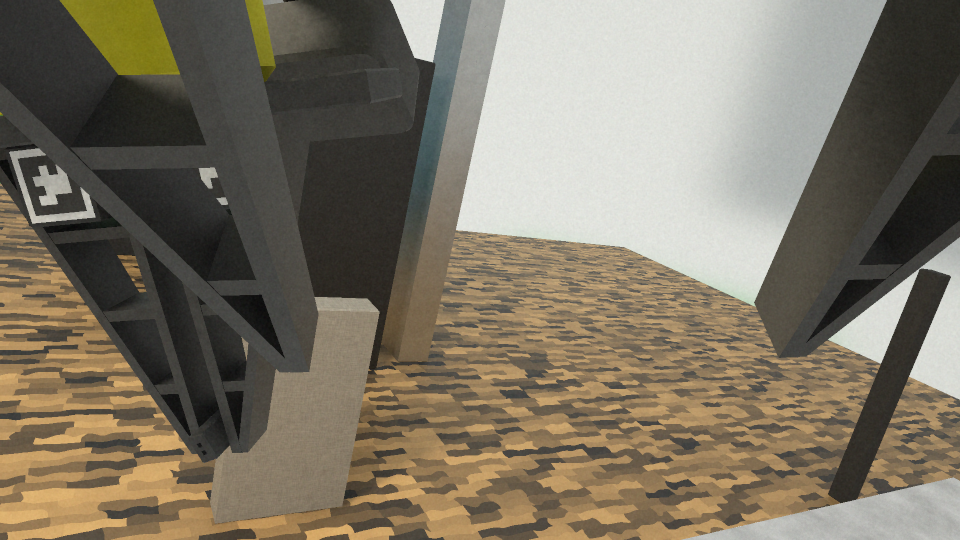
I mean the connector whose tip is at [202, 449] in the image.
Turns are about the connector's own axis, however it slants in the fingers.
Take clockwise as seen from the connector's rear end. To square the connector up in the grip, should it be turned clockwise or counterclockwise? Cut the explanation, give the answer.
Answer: Counterclockwise

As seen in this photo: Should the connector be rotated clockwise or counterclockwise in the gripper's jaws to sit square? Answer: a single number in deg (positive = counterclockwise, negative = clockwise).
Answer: -18

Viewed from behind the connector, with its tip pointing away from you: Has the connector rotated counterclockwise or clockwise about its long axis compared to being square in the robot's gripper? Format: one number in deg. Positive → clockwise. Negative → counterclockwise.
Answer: 18
